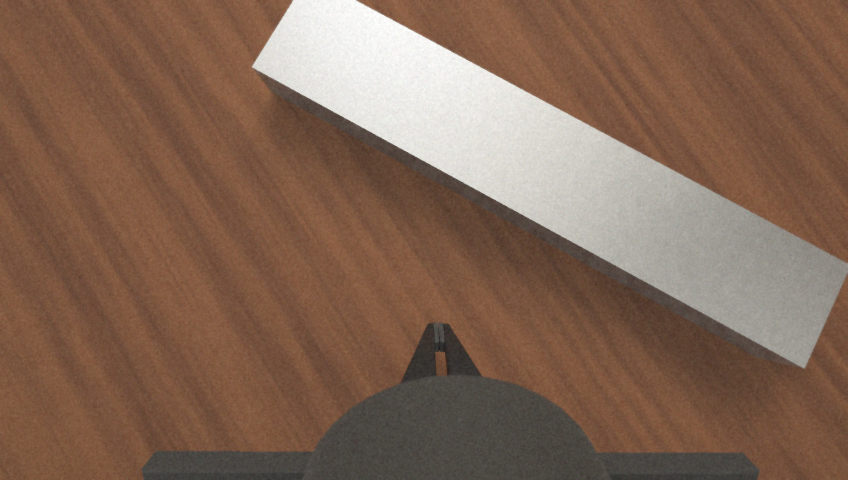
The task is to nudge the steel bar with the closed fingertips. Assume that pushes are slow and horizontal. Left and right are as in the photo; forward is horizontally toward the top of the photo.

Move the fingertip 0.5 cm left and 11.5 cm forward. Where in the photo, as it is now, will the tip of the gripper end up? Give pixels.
[425, 54]

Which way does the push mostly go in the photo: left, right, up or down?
up

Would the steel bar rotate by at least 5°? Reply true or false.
true
